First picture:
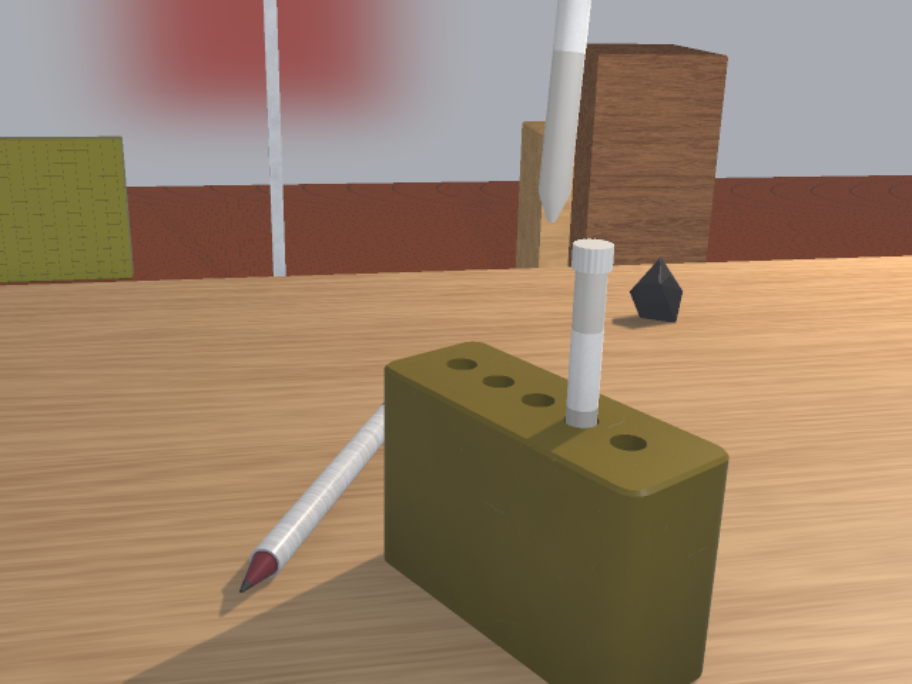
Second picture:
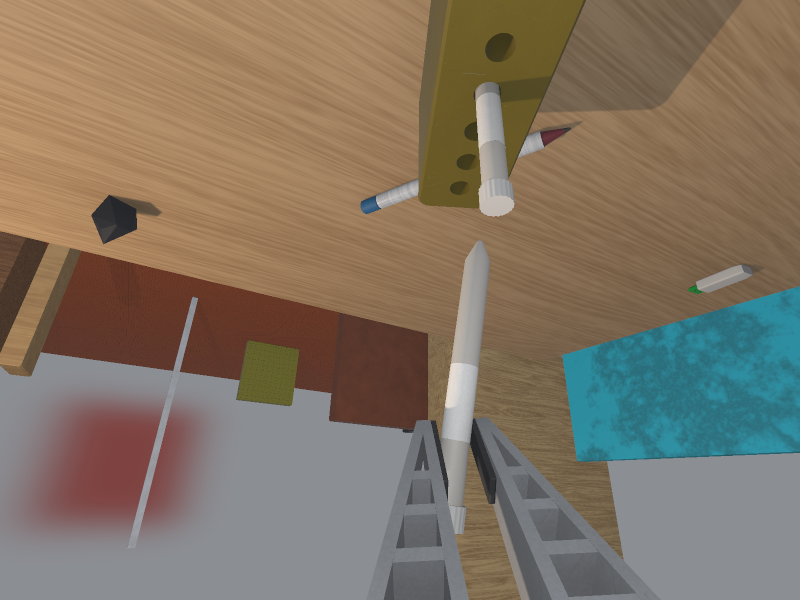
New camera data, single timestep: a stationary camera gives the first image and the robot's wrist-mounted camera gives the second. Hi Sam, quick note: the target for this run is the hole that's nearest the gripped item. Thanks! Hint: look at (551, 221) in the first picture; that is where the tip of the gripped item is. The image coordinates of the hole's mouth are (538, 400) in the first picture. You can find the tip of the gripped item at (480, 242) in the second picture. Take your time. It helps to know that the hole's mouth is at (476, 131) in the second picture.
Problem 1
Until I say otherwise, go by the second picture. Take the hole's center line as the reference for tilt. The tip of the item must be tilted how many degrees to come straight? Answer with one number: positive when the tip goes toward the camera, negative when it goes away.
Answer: -2°
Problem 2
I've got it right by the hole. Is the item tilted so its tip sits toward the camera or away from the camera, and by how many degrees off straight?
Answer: Tip toward the camera, 2°
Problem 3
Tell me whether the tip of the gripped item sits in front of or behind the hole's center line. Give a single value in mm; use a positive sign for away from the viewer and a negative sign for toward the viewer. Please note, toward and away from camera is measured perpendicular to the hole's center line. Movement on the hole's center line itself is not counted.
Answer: -0.3
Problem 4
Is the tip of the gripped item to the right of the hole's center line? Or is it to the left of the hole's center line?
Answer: Left
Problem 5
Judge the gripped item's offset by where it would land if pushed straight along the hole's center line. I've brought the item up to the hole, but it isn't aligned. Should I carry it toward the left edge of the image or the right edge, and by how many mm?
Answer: The right edge, 1.3 mm
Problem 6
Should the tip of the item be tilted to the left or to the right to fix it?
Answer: The tip should be tilted to the left.
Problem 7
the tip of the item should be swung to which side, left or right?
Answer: left
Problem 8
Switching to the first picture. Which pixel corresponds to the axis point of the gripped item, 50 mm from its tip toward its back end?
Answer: (571, 25)
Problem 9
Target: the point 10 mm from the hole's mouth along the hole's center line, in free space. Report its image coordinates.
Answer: (539, 366)
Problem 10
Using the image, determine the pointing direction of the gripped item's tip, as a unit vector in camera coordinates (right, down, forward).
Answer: [-0.09, 0.98, 0.19]
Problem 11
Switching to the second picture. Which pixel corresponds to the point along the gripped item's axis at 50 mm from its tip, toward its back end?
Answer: (461, 388)
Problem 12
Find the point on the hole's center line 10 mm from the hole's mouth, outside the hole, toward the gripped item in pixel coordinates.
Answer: (477, 150)
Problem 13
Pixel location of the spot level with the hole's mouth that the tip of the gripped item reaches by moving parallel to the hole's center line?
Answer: (473, 131)
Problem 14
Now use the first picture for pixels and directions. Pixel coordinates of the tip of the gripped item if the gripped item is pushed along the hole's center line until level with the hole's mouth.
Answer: (541, 398)
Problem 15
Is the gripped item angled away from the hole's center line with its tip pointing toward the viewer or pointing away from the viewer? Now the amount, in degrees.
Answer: Toward, 9°
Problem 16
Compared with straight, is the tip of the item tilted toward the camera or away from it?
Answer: The tip is tilted 9° toward the camera.
